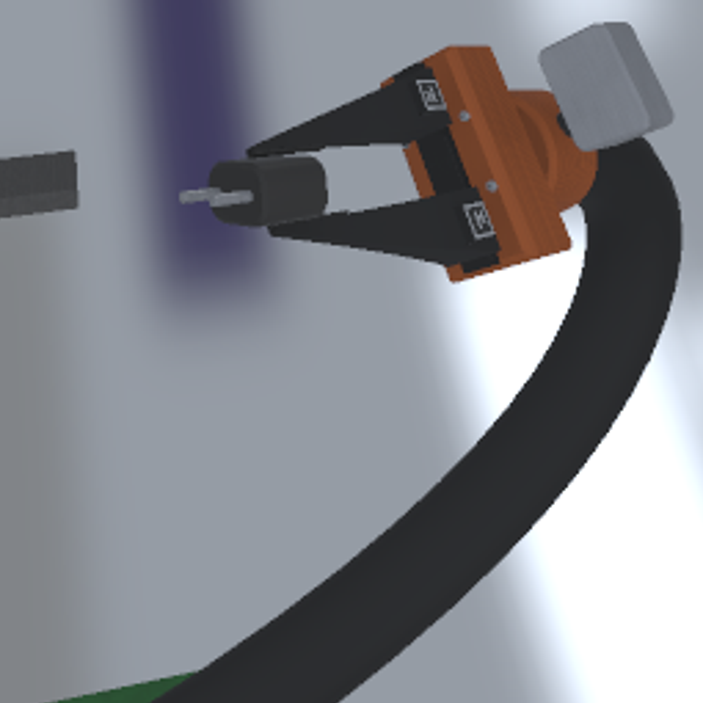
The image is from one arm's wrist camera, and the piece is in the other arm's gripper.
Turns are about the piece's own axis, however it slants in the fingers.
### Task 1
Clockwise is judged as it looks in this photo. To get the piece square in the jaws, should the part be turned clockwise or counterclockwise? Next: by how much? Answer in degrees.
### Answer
20° counterclockwise

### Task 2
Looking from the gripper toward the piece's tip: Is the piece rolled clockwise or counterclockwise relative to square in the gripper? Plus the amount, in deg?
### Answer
20° counterclockwise

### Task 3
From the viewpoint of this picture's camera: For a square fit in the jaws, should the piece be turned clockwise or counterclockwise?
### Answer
Counterclockwise
